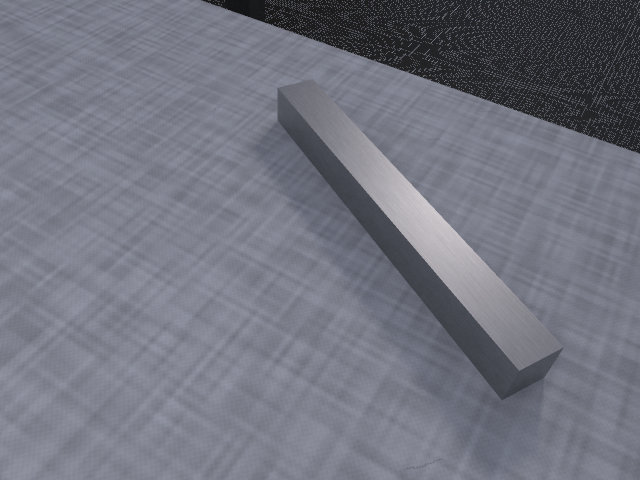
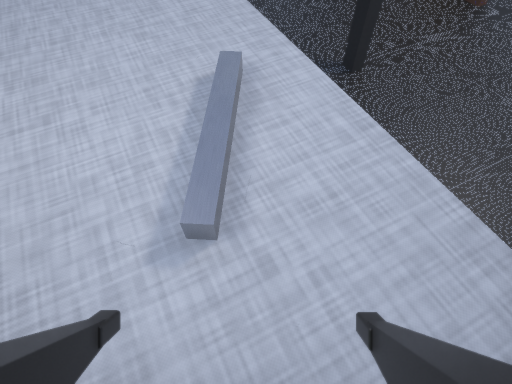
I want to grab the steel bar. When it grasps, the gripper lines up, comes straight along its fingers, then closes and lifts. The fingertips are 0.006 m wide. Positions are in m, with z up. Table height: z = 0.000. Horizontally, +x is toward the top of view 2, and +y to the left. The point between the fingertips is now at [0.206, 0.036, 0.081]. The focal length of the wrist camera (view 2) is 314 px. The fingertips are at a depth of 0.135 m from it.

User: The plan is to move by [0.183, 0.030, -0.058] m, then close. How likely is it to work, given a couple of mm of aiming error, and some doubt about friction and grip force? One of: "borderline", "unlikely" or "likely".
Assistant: borderline

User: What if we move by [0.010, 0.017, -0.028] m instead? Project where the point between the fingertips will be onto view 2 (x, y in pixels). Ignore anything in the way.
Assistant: [209, 314]

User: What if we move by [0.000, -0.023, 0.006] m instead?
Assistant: [292, 317]

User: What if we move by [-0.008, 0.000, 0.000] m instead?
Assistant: [236, 342]
